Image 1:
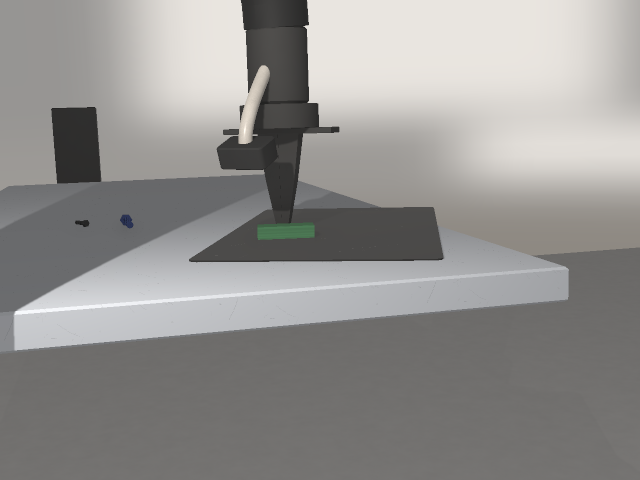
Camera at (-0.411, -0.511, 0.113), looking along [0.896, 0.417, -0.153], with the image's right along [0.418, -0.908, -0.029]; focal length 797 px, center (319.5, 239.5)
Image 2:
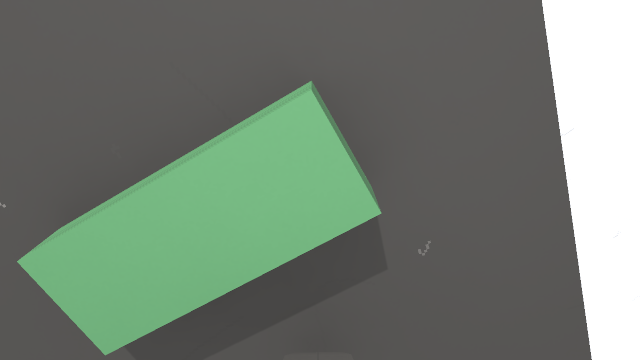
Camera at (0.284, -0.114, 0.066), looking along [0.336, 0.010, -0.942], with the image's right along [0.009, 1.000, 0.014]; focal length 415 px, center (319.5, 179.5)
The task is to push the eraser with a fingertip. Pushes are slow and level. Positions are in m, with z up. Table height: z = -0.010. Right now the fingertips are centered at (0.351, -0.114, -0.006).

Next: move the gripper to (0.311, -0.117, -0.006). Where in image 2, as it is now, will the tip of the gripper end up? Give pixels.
(298, 186)

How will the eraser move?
It slides, and turns counterclockwise by about 25° (seen from above).

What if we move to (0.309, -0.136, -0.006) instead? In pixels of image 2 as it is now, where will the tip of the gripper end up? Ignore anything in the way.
(192, 179)
